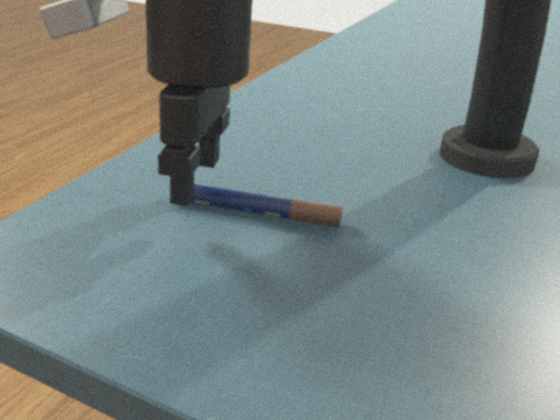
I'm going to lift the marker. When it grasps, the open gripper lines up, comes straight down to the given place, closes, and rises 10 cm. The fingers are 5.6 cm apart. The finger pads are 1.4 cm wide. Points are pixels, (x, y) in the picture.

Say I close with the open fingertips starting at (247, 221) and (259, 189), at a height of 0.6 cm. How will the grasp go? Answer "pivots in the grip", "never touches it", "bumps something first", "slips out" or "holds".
holds
